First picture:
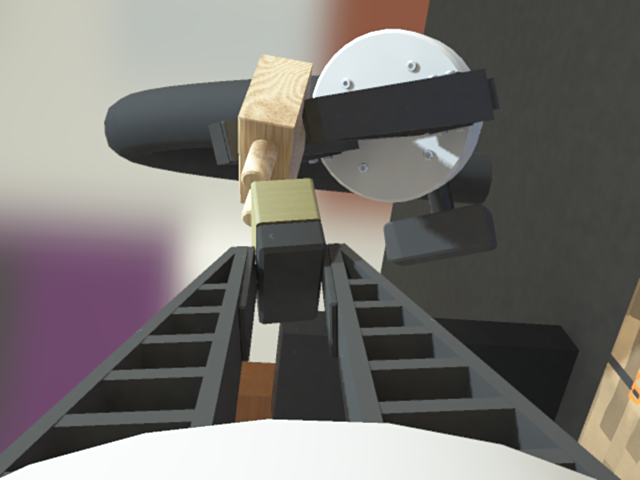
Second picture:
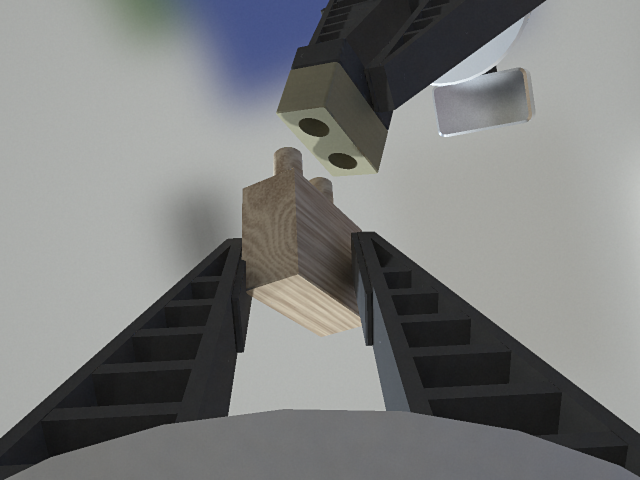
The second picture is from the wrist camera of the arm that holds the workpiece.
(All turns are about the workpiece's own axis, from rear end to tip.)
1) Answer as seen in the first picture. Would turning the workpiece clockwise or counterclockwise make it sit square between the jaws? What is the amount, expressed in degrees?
counterclockwise, 30 degrees

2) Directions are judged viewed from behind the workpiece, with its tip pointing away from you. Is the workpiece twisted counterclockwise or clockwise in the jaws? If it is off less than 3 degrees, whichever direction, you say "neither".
counterclockwise

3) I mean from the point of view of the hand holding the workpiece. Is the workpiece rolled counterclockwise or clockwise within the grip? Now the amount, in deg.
counterclockwise, 30 degrees
